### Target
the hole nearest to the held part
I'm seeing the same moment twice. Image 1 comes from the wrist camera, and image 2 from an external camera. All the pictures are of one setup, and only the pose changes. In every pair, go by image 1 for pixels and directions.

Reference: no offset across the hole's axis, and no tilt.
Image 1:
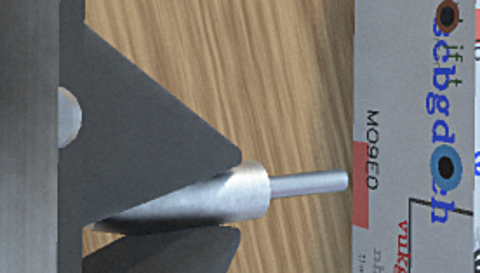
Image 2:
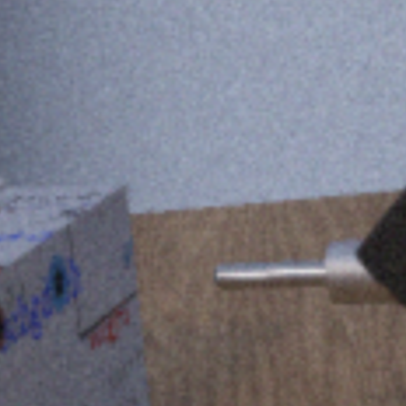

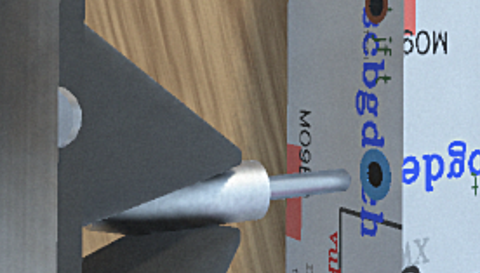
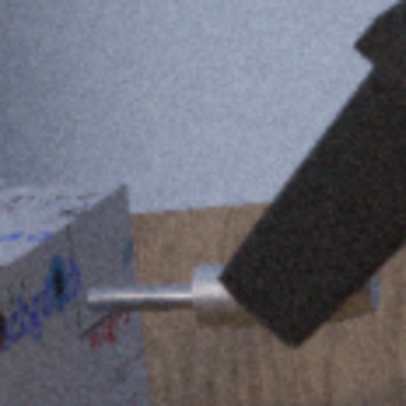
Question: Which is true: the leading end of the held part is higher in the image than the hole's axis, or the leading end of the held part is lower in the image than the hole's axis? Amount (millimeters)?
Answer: Lower, 0.3 mm

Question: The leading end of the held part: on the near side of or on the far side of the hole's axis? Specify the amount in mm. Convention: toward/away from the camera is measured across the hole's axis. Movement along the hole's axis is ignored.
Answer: Far side, 3.2 mm

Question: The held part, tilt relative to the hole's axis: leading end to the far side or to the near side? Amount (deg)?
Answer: 0.0°

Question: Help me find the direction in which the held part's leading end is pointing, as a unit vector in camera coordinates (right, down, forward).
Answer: [0.81, 0.01, 0.59]

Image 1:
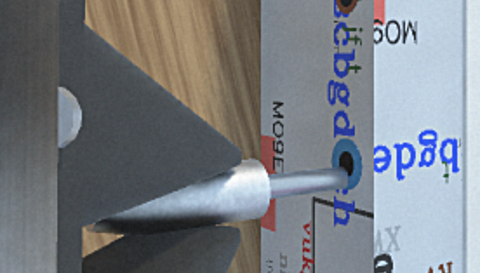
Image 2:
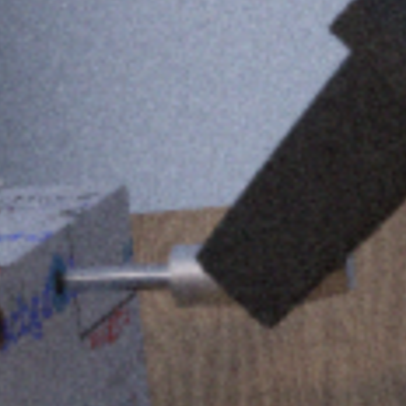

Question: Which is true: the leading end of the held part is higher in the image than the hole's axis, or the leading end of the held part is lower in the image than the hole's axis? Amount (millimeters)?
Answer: Lower, 2.3 mm

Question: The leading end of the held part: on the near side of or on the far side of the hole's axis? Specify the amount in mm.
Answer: Far side, 0.6 mm

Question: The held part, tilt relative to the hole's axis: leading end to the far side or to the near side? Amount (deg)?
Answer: 0.0°

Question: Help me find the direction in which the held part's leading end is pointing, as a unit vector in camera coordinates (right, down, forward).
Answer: [0.79, 0.00, 0.61]

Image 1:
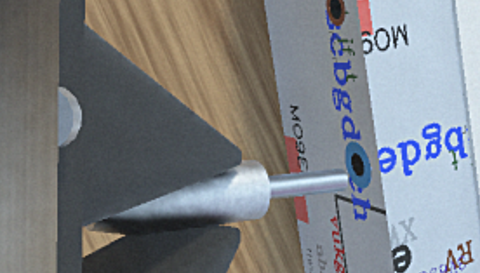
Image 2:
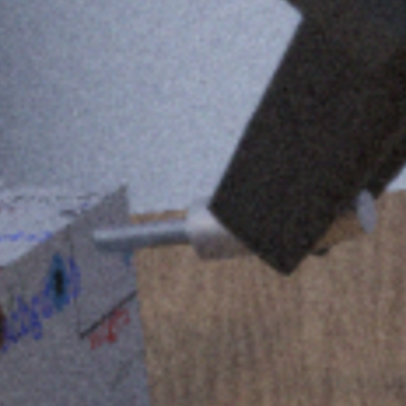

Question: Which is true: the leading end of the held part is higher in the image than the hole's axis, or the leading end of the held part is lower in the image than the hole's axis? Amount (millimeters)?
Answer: Lower, 1.8 mm

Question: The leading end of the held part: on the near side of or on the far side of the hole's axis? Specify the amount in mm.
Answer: Near side, 6.1 mm

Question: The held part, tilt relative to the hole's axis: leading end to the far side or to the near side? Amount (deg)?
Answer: Far side, 8.4°

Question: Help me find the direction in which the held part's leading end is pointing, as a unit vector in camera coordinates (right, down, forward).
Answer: [0.79, 0.01, 0.61]

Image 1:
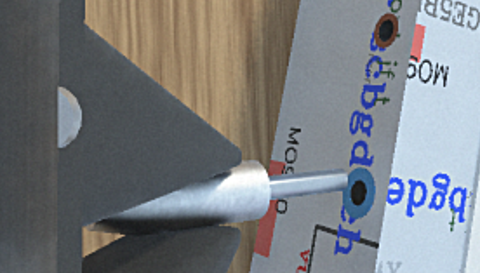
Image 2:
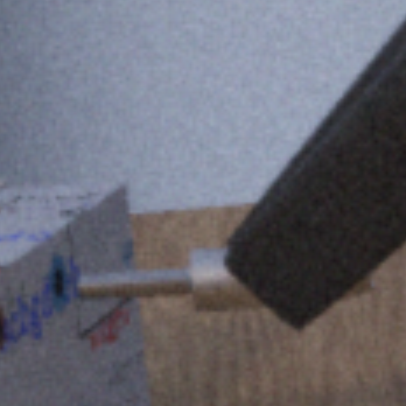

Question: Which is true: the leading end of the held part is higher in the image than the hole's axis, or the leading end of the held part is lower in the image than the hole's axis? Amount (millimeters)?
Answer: Higher, 2.0 mm

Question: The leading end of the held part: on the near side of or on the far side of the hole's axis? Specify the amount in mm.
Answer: Far side, 0.4 mm

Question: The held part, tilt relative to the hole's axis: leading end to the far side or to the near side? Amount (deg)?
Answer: Near side, 1.7°

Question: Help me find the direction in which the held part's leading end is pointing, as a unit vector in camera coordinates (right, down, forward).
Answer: [0.79, 0.01, 0.61]
